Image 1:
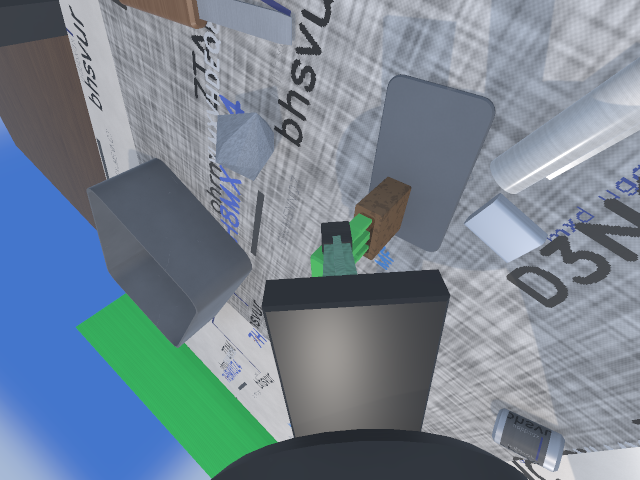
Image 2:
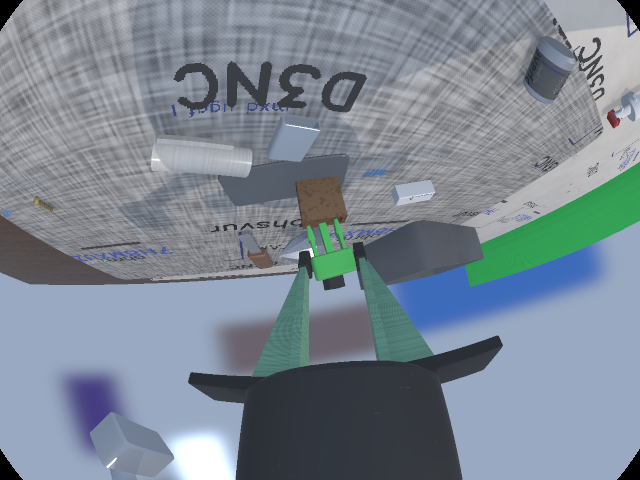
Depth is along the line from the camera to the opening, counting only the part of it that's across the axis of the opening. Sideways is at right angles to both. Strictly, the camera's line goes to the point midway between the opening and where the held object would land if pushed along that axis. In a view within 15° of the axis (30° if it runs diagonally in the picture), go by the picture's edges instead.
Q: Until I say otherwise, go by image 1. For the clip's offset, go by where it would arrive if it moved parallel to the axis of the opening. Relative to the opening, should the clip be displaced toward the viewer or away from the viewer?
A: Away from the viewer
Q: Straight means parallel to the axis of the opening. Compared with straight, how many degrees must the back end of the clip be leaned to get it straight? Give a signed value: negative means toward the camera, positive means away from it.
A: -5°
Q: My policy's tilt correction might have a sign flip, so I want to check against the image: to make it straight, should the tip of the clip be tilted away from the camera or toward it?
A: The tip should be tilted away from the camera.
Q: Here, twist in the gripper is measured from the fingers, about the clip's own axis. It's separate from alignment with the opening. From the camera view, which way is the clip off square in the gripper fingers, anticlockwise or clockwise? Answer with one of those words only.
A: clockwise
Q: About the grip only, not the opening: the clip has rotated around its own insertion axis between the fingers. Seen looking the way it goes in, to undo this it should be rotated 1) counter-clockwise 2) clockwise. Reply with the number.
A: 1
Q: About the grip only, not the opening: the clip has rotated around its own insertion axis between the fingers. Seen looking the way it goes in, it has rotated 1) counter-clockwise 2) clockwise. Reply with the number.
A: 2
